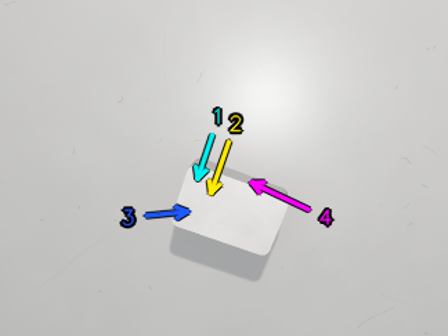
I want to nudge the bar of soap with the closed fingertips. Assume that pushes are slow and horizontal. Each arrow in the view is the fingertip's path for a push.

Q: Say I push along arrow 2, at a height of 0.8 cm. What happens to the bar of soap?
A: It slides, and turns counterclockwise by about 30° (seen from above).

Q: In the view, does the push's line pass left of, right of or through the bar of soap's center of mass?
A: Left of it

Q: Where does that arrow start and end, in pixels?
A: From (229, 141) to (210, 193)
